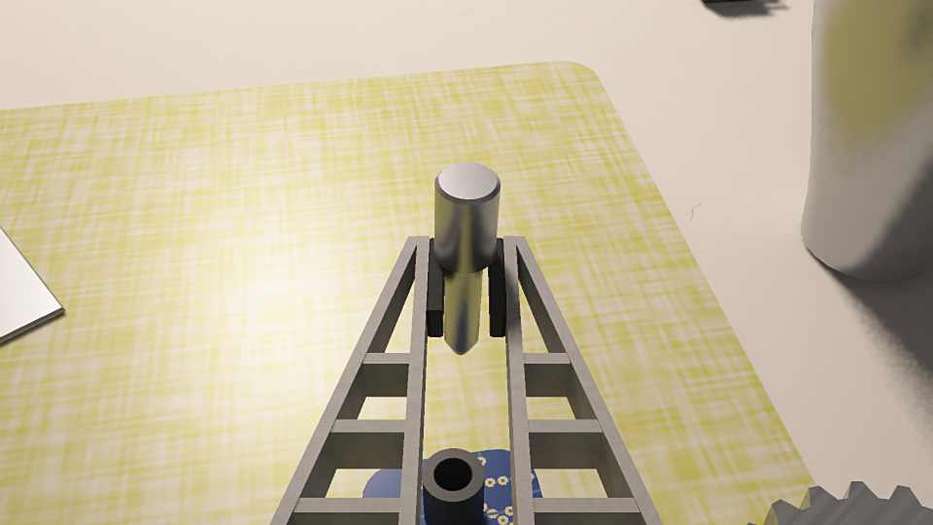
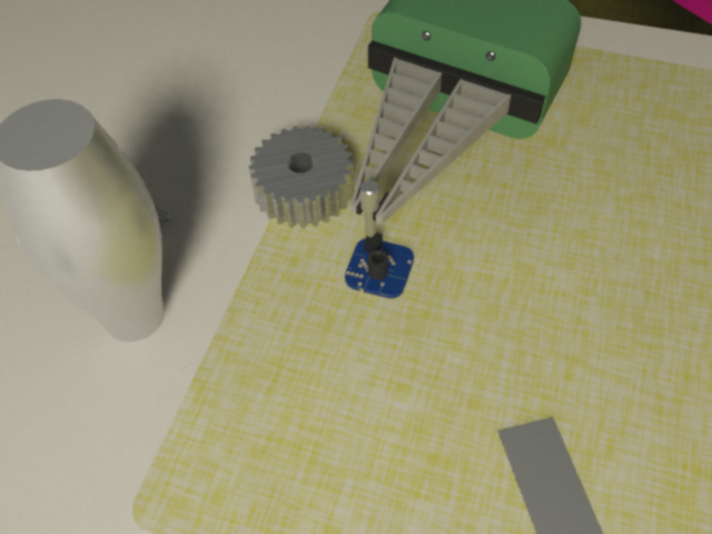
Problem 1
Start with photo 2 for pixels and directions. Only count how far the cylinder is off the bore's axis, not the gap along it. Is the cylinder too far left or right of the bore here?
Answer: left
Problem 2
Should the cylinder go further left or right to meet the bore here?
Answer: right
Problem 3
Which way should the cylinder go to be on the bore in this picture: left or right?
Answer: right
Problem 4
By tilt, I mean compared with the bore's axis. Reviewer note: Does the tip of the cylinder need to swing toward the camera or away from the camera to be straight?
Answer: The tip needs to swing 3.1° away from the camera.
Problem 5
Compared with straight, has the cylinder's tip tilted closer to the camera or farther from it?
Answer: Closer to the camera.
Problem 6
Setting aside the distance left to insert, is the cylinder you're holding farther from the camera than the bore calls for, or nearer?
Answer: Nearer
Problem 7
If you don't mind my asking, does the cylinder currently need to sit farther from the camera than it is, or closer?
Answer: farther
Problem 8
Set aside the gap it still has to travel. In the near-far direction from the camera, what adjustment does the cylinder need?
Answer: Move it farther from the camera.
